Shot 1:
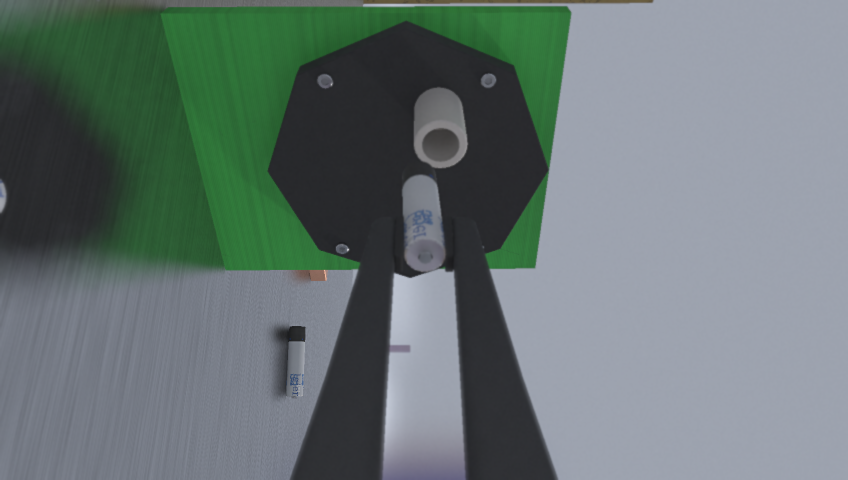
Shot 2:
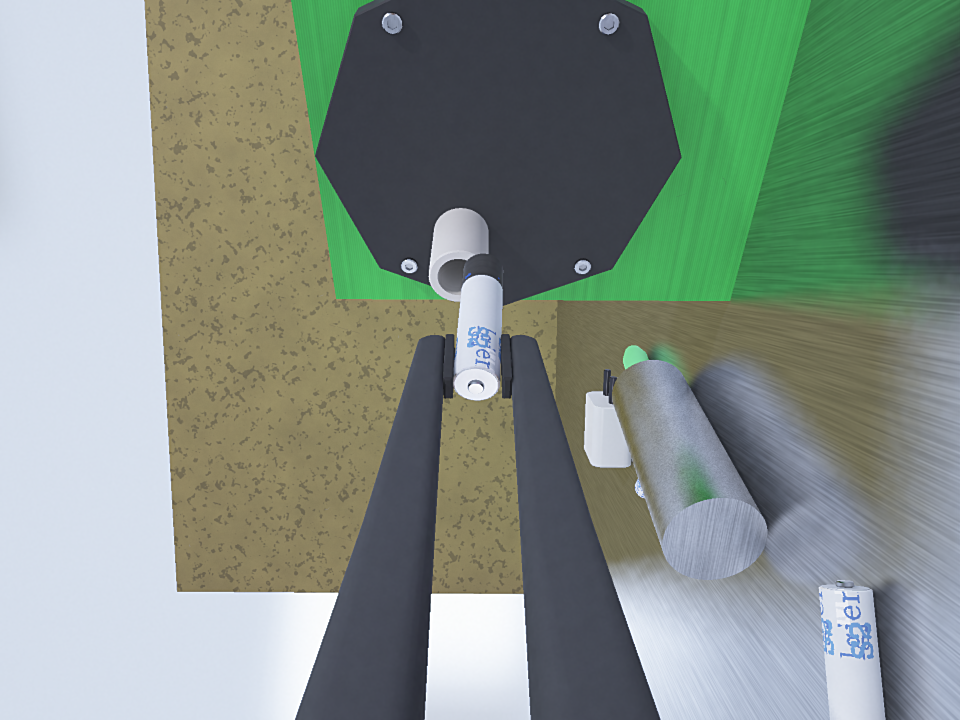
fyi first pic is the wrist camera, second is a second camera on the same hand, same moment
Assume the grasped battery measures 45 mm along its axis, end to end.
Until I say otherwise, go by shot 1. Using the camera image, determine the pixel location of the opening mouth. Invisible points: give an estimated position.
(440, 145)

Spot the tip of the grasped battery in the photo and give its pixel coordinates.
(418, 175)

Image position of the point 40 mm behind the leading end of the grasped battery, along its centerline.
(424, 246)

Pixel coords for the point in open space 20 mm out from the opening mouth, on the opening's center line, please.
(442, 177)

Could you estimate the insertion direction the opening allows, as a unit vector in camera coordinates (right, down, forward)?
[-0.01, -0.60, 0.80]

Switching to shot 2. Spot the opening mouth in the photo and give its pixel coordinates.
(458, 277)

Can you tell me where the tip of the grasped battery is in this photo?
(483, 269)

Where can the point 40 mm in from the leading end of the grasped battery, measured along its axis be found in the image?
(476, 372)

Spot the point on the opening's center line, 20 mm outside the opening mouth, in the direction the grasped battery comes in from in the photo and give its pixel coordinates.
(456, 318)

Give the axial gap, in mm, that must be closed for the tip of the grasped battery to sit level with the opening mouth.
7.0 mm

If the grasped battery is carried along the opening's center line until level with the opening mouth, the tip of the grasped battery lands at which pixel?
(483, 256)

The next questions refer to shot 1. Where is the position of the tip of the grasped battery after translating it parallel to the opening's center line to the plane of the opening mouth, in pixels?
(418, 164)

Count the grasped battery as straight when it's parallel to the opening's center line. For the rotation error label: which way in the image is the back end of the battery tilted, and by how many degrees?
Right, 2°

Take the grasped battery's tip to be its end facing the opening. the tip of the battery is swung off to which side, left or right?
left

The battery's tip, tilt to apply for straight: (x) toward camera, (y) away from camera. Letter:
x

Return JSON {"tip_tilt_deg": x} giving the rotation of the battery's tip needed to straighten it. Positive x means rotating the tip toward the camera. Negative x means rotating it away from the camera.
{"tip_tilt_deg": 3}

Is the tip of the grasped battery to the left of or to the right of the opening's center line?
left

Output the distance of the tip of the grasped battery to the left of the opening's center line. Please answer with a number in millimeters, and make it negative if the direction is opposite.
7.2

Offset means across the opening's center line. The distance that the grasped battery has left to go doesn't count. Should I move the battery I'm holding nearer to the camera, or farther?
I should move it nearer.

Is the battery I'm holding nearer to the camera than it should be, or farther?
It's farther than it should be.

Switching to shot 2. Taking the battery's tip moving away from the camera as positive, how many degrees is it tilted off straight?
-4°

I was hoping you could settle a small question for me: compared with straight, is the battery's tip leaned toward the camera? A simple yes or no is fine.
Yes
